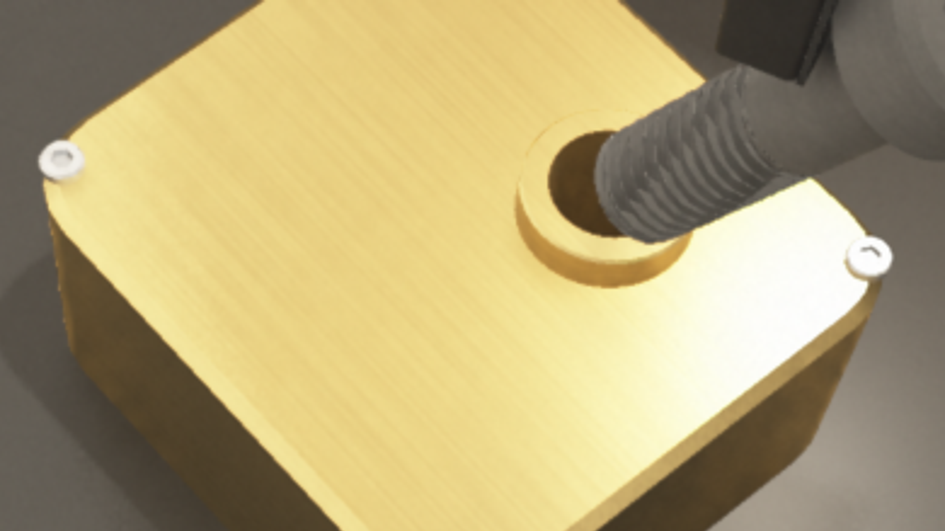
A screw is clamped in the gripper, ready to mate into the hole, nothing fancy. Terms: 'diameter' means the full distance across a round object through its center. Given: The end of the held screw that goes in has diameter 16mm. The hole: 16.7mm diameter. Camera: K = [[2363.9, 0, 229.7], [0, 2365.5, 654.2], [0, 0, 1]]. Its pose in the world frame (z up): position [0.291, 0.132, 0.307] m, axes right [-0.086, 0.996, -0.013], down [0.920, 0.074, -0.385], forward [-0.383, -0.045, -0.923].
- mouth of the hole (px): [611, 183]
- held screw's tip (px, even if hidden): [643, 186]
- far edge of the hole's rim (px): [624, 131]
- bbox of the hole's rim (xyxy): [547, 130, 675, 238]
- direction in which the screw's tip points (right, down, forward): [-0.43, 0.11, 0.89]
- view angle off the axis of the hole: 35 degrees
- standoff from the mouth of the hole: 5.3 mm
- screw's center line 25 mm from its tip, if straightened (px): [674, 65]
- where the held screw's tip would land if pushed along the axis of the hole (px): [637, 209]
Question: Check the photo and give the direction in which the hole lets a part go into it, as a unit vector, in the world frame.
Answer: [0.00, 0.00, -1.00]
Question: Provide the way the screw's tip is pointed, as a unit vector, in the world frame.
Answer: [-0.20, -0.47, -0.86]
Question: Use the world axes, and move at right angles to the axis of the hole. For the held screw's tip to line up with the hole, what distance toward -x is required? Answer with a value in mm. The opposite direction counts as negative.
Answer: +3.7
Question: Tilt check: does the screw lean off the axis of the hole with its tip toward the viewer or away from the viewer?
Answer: away
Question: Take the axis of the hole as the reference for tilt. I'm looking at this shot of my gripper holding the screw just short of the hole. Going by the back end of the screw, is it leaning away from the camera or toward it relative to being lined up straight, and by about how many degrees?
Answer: Toward the camera, 8°
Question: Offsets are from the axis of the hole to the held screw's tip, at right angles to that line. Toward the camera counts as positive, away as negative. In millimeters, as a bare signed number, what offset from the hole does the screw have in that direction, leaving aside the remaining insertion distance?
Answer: 3.1
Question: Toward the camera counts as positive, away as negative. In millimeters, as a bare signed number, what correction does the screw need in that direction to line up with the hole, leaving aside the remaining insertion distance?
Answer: -3.1
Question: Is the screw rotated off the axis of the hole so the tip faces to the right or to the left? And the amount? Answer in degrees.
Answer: left, 30 degrees
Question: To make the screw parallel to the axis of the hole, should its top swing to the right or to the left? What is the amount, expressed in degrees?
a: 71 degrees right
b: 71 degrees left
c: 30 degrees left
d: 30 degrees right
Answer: c
